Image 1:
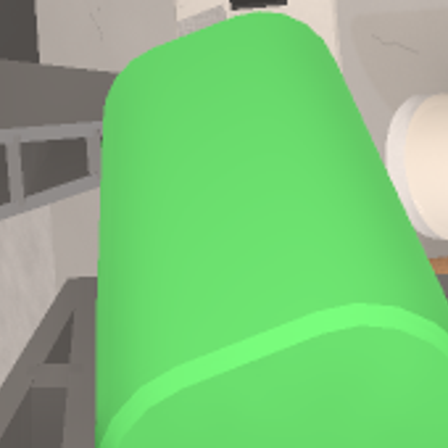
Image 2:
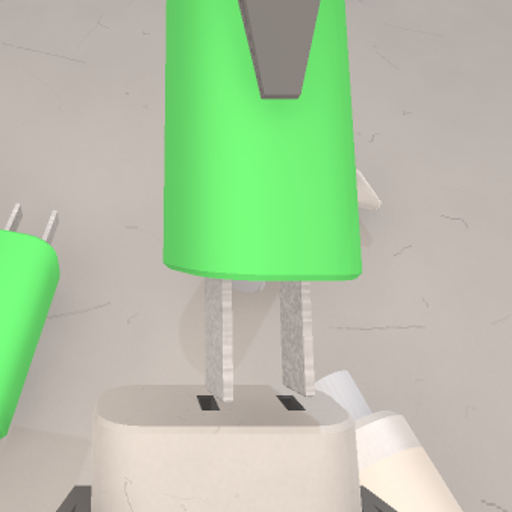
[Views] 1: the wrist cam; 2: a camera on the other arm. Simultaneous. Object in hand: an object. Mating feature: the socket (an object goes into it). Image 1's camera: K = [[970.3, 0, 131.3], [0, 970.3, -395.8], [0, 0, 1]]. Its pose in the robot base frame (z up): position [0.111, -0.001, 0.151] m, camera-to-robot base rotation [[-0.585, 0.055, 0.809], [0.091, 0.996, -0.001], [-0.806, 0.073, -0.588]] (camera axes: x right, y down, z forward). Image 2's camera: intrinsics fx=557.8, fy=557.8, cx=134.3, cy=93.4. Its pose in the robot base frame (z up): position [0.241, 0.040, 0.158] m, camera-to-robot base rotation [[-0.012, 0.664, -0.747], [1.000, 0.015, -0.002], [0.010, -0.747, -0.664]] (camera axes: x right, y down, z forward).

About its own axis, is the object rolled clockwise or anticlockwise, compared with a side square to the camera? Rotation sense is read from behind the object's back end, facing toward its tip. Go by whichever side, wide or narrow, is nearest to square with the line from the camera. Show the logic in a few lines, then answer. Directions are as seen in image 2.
Across its tip, its midline runs from (213, 397) to (302, 391)
Square to the camera, that would run from (209, 390) to (310, 398)
So it's rolled about 28° anticlockwise
Answer: anticlockwise
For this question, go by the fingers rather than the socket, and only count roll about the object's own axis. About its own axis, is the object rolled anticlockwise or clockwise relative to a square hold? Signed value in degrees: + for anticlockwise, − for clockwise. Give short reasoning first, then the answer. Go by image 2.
Across its tip, its midline runs from (213, 397) to (302, 391)
Square in the fingers, that would run from (209, 391) to (309, 397)
So it's rolled about 21° anticlockwise
Answer: 21
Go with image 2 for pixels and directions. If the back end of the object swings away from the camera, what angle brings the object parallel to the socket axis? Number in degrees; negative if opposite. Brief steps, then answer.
Tip at (259, 394)
50 mm back along its center line: (251, 61)
If it were straight, that would be at (244, 61)
The difference has a component of 0.5 px further from the camera
At about 1.68 px/mm, that's 0.5 / 1.68 = 0.3 mm
Its back end leans asin(0.3 / 50) = 0° that way
Answer: 0
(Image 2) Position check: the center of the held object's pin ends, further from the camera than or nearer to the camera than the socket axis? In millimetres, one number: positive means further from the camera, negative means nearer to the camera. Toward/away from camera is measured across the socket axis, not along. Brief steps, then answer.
Image 2: tip at (259, 394), socket at (248, 402)
Image 1: tip at (218, 62), socket at (262, 45)
Let g be the gap along the axis, d the offset away from image 2's camera, and s the offset to the right in image 2
s ≈ 1.6 mm
In image 2 it looks 1.1 mm out along the axis: 0.96 g + 0.27 d = 1.1
In image 1 it looks -6.1 mm across the axis (right is positive): 0.91 d - 0.41 s = -6.1
Solving: g = 2.8 mm, d = -6.0 mm
Answer: -6.0
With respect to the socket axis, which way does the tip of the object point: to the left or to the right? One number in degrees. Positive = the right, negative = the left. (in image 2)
-1
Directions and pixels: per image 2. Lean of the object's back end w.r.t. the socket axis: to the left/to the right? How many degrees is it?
1 degree right
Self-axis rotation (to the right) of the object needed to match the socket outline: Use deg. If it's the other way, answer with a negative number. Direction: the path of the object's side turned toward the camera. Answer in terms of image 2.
-16
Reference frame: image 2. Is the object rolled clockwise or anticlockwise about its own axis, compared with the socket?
anticlockwise
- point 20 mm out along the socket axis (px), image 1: (287, 123)
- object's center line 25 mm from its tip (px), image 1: (243, 177)
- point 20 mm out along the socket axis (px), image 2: (243, 266)
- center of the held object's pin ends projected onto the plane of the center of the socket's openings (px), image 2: (260, 416)
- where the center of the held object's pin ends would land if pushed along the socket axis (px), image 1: (216, 53)
